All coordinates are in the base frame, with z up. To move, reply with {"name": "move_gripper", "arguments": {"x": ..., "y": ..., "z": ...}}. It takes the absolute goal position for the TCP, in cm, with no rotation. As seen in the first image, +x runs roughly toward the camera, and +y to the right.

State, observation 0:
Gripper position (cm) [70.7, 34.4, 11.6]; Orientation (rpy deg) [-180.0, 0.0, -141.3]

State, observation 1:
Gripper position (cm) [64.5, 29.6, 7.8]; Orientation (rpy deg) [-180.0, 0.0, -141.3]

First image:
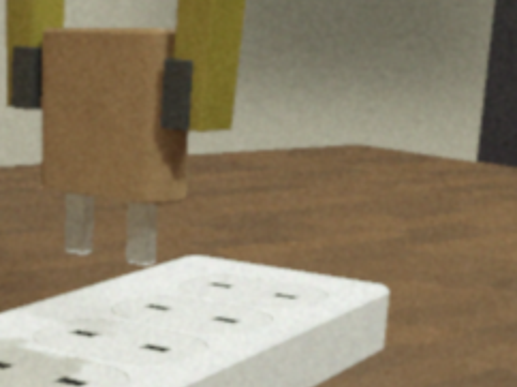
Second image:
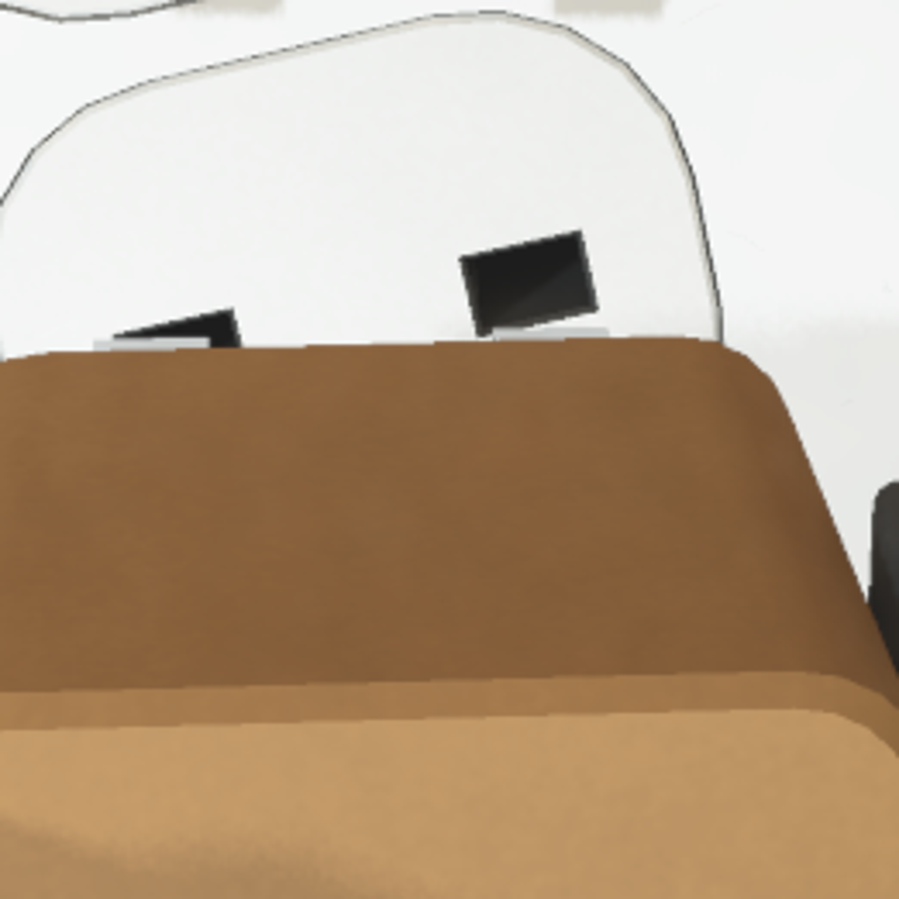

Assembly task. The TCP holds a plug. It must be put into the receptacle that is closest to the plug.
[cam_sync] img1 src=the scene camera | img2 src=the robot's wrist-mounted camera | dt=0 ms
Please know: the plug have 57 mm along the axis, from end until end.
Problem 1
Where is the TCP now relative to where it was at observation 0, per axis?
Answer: [-6.2, -4.8, -3.8]

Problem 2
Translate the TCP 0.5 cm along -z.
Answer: {"name": "move_gripper", "arguments": {"x": 64.5, "y": 29.6, "z": 7.3}}
